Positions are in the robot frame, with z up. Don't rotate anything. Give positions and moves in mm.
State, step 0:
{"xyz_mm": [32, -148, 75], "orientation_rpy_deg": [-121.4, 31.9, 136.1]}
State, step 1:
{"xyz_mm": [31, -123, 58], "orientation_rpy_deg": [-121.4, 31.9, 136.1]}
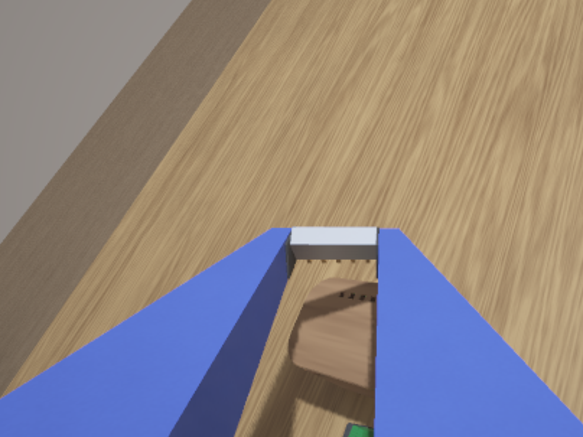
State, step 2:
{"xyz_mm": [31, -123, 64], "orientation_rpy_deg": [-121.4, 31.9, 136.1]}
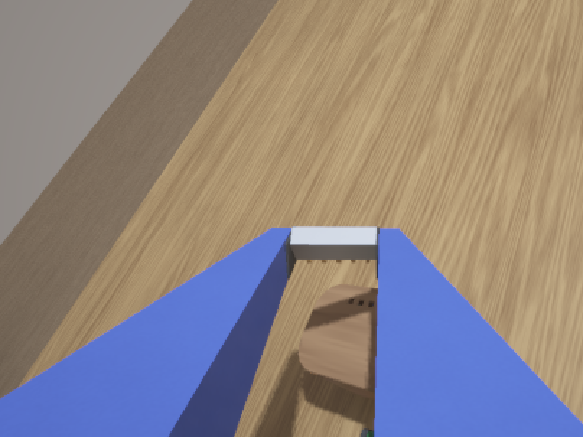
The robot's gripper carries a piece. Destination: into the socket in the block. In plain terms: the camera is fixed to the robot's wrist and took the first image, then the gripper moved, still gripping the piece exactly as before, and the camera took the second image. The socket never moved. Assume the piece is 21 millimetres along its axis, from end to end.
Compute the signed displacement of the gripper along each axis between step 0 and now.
[-1, 25, -11]
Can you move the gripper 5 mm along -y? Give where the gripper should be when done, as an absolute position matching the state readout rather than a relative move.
[31, -128, 64]
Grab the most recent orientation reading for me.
[-121.4, 31.9, 136.1]
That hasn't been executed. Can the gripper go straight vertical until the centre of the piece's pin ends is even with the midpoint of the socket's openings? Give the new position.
[31, -123, 40]
